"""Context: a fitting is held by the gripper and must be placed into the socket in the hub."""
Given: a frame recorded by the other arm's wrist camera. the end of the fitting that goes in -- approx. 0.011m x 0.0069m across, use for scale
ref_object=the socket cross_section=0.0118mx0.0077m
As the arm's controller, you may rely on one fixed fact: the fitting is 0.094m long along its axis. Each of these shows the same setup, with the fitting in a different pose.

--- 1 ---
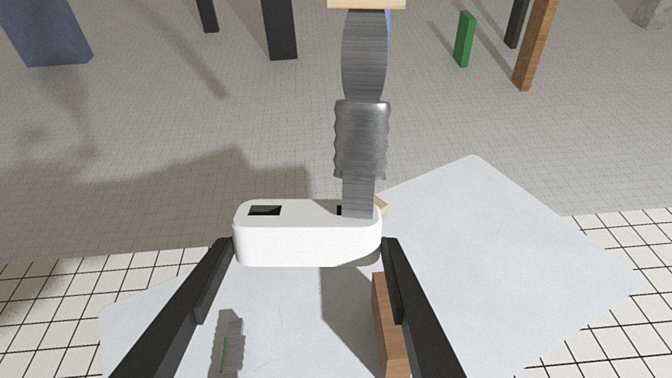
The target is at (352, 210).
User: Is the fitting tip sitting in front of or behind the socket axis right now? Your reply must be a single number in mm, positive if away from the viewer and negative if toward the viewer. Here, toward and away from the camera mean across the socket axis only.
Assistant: -4.7
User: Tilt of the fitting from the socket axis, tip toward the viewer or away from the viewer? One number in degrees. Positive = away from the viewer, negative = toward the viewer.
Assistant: -2
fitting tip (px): (357, 213)

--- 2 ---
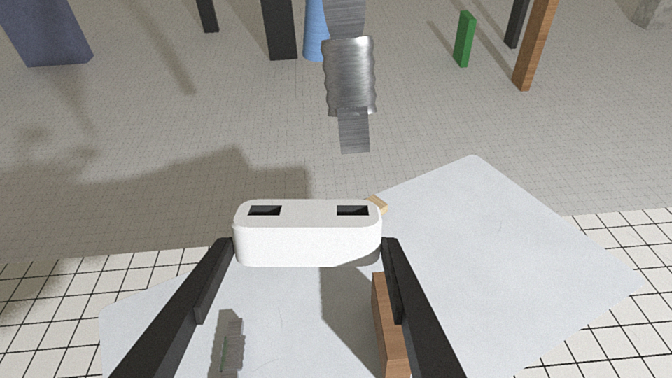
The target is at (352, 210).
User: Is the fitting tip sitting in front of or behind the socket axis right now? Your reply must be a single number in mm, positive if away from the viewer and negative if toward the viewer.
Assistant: 13.9
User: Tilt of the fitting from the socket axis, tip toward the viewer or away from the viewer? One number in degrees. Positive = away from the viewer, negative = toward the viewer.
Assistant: 0
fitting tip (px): (355, 149)

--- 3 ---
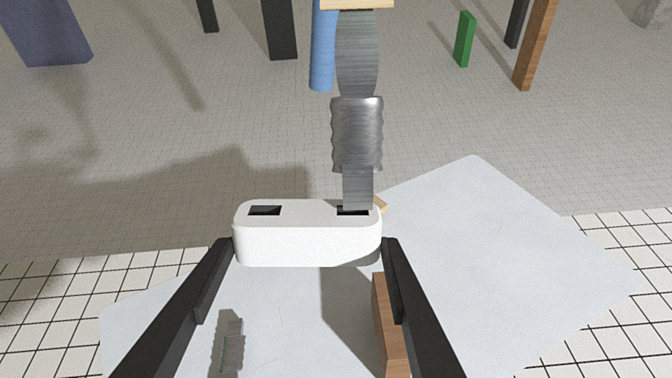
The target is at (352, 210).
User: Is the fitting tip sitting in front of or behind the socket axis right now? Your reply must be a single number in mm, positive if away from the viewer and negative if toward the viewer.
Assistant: 1.0
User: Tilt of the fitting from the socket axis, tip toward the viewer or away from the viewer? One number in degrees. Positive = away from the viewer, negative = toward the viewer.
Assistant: -3
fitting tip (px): (357, 206)

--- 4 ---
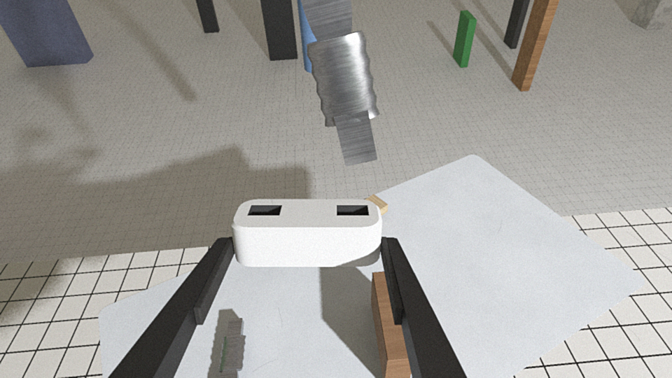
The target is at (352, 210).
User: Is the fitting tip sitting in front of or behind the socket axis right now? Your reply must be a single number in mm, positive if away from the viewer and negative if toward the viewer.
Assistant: -1.2
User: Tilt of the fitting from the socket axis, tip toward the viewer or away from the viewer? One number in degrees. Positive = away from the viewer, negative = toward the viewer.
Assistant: 2
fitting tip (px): (360, 159)

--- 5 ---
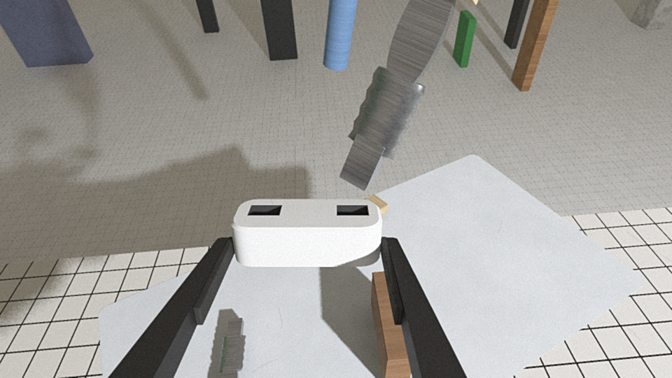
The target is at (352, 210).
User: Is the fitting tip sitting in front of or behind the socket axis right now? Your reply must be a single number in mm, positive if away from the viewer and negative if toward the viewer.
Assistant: 2.4
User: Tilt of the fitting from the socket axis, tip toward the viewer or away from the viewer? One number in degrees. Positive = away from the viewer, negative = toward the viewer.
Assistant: -1
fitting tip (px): (355, 182)

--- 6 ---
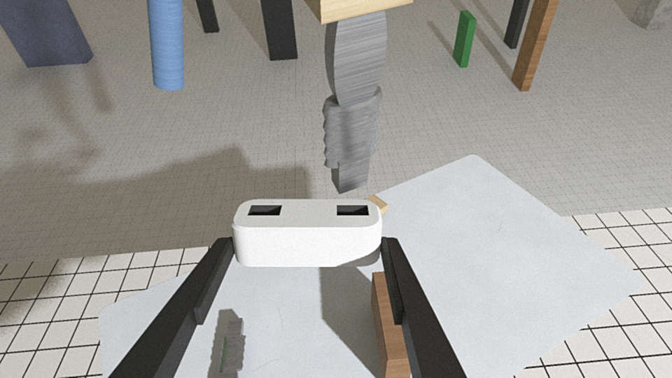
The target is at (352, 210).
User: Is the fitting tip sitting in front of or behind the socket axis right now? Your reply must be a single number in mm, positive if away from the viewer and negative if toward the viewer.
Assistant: 0.2
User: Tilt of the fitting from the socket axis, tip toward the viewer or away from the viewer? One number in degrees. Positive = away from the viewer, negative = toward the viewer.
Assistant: 28
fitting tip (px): (349, 182)

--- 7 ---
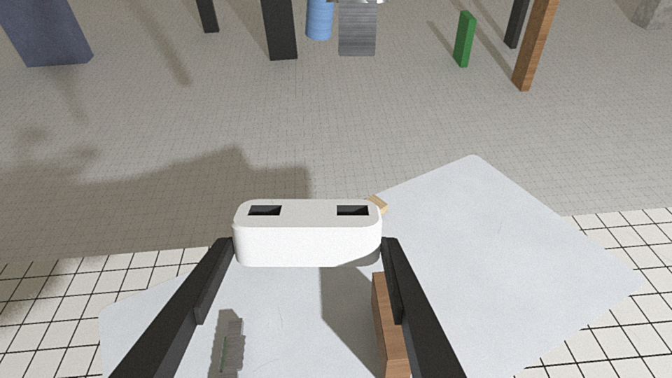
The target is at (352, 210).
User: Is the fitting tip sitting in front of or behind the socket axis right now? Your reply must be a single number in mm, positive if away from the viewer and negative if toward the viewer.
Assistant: 0.0
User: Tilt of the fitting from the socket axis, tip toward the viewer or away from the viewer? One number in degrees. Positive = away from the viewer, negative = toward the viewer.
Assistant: 0
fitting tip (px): (356, 54)

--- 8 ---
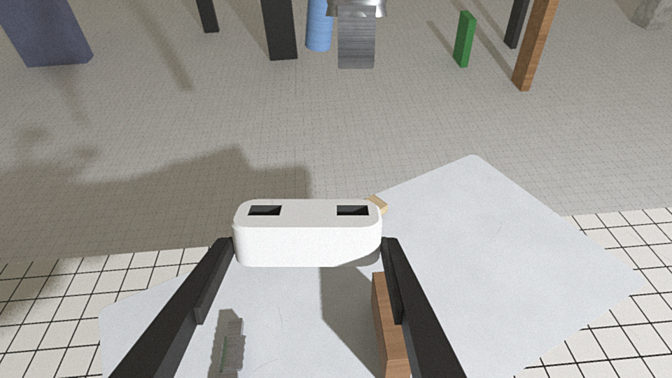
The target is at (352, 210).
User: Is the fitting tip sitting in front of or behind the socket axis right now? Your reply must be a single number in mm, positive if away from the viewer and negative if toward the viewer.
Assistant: -0.1
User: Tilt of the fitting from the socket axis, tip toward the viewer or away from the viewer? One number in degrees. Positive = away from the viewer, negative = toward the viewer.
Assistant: 0
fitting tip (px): (355, 67)
